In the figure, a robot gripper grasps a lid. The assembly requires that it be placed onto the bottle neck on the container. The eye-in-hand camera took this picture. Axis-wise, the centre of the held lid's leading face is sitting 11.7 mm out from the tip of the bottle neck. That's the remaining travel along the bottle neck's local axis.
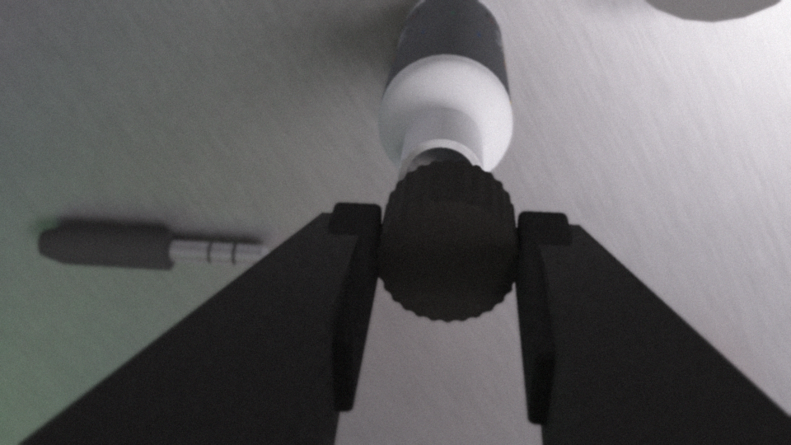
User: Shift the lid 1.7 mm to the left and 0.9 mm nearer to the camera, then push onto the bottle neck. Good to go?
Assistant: Yes. It's already straight, so go ahead.

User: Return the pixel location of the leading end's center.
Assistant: (449, 219)

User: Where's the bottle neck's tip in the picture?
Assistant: (440, 179)

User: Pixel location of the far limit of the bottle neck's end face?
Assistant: (438, 217)

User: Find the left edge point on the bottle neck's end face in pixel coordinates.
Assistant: (397, 177)

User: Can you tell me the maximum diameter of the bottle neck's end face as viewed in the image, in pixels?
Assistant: 86 px

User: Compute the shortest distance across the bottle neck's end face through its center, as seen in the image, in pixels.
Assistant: 77 px

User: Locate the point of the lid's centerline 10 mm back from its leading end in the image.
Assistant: (447, 252)

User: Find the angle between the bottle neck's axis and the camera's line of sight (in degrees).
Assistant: 26°

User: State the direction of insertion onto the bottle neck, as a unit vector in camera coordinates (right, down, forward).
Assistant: [0.08, -0.48, 0.87]

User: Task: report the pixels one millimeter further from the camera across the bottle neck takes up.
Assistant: 5.5

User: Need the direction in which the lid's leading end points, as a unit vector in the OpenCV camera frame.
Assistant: [0.08, -0.48, 0.87]

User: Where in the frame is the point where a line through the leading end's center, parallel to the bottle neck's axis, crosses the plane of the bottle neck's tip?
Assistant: (450, 185)

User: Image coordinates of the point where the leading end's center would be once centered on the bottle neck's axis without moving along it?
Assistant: (438, 212)

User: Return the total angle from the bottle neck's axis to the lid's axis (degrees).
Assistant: 0°
